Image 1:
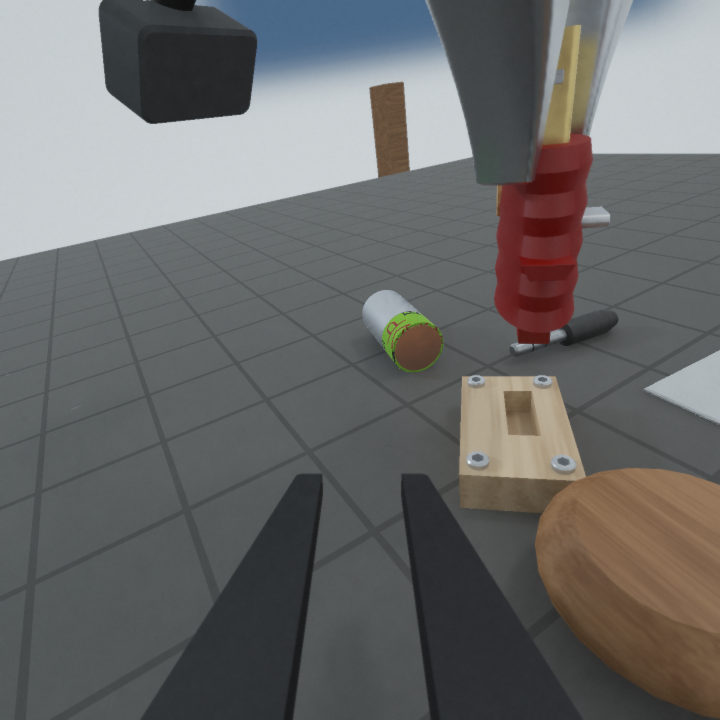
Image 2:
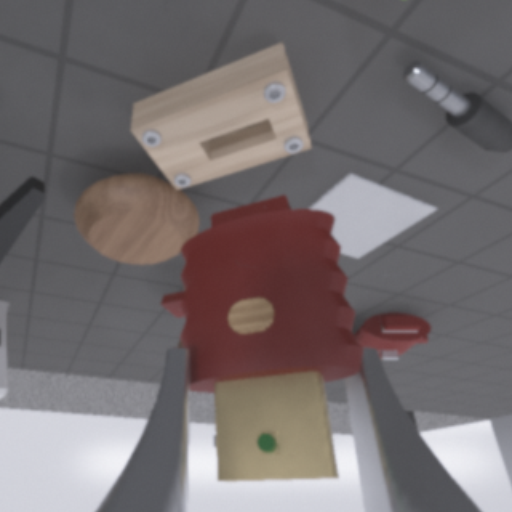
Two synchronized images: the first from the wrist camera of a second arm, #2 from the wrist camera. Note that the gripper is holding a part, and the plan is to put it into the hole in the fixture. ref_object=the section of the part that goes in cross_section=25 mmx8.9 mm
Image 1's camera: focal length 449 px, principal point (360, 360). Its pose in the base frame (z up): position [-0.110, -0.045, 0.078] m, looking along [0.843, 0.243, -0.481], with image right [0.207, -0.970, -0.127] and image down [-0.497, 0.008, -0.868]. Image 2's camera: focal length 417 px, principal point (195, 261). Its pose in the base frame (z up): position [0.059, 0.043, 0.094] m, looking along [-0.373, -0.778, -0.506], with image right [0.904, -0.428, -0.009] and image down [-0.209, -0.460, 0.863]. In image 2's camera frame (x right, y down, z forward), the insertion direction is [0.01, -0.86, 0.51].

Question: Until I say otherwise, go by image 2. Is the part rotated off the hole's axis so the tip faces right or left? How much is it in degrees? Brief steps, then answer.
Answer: Tip at (251, 211)
50 mm back along its center line: (265, 363)
If it were straight, that would be at (262, 363)
The difference has a component of 3.4 px right
At about 3.8 px/mm, that's 3.4 / 3.8 = 0.9 mm
Its back end leans asin(0.9 / 50) = 1° that way, so its tip points left
Answer: 1 degree left

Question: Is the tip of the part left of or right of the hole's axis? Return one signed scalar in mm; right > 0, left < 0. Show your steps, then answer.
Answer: Tip at (251, 211), hole at (237, 140)
Gap along the axis ≈ 31.6 mm
Pushed straight in, it lands at (246, 141)
Its miss has a component of 8.3 px right
Scale that way ≈ 2.77 px/mm
Offset = 8.3 / 2.77 = 3.0 mm
Answer: 3.0

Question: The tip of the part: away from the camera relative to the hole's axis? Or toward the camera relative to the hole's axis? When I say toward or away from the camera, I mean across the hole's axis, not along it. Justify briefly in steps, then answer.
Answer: Image 2: tip at (251, 211), hole at (237, 140)
Image 1: tip at (530, 327), hole at (520, 411)
Let g be the gap along the axis, d the offset away from image 2's camera, and s the offset to the right in image 2
s ≈ 3.0 mm
In image 2 it looks 22.5 mm out along the axis: 0.69 g + 0.72 d - 0.01 s = 22.5
In image 1 it looks 1.4 mm across the axis (right is positive): 0.98 d + 0.18 s = 1.4
Solving: g = 31.7 mm, d = 0.9 mm
Answer: Away

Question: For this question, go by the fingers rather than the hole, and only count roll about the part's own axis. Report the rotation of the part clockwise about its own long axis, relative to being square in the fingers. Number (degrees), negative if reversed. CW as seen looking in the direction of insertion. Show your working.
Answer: Across its tip, its midline runs from (217, 220) to (287, 202)
Square in the fingers, that would run from (214, 212) to (287, 210)
So it's rolled about 22° counterclockwise
Answer: -22

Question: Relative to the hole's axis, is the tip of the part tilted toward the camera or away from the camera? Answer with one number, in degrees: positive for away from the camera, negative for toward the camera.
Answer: -1

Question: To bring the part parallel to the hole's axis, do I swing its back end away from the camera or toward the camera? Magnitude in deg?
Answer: 1 degree toward

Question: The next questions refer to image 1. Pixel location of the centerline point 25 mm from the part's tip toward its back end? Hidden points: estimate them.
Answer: (536, 250)

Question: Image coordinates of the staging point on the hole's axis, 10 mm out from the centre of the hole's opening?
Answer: (522, 387)

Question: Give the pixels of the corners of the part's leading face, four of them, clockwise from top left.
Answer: (514, 312), (540, 312), (548, 344), (518, 343)

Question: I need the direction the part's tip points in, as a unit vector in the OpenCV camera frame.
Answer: [0.11, 0.87, 0.47]

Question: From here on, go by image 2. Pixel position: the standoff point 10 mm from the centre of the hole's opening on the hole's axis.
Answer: (239, 161)

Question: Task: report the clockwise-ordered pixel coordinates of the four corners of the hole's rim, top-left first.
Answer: (199, 142), (268, 118), (276, 138), (210, 160)

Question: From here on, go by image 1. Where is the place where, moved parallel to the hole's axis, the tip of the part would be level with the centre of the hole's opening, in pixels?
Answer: (525, 407)
